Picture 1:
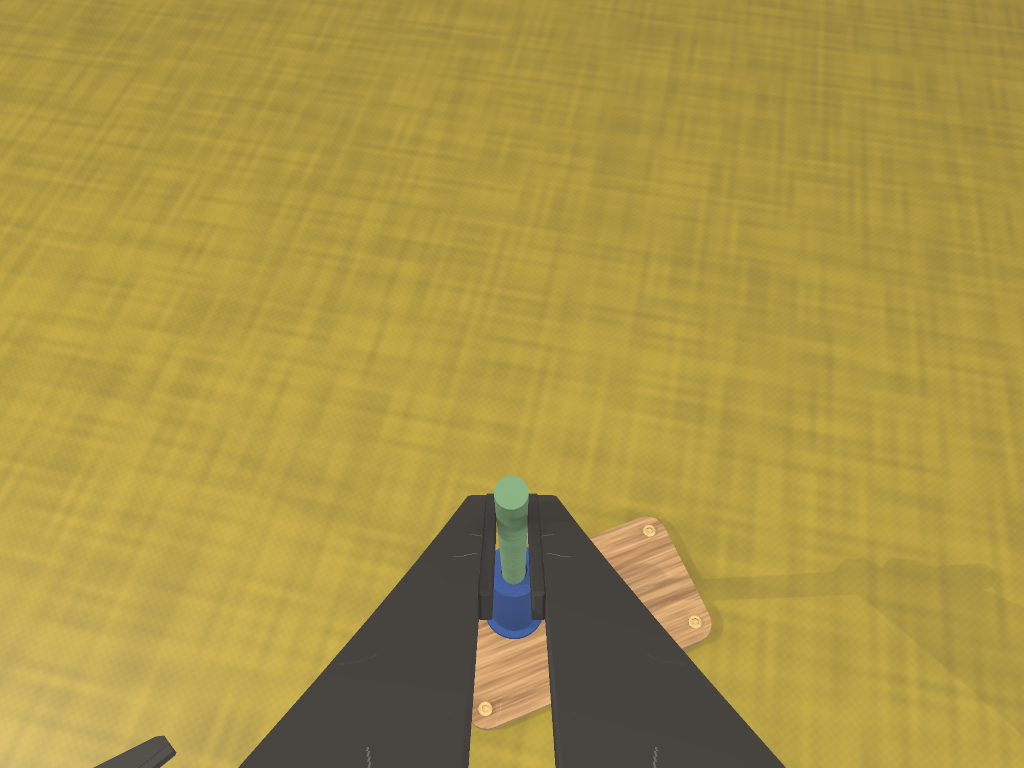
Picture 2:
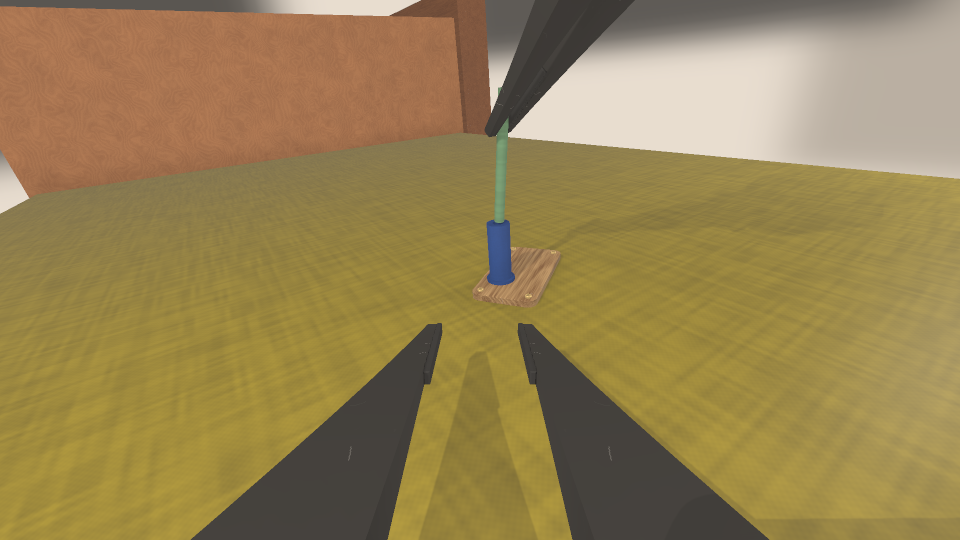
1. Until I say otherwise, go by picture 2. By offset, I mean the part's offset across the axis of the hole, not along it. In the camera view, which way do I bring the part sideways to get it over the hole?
To the left
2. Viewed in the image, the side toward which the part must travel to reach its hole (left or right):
Left
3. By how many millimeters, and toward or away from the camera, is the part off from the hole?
1 mm toward the camera.
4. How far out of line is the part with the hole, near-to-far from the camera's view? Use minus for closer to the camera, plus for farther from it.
-1 mm
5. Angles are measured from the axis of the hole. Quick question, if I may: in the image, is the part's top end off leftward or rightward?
It is off 5° rightward.
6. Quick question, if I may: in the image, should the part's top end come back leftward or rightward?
It should come back 5° leftward.
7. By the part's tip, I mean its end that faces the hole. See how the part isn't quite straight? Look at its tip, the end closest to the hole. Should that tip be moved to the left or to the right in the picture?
Right
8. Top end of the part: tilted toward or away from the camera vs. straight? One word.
toward
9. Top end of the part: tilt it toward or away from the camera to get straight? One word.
away
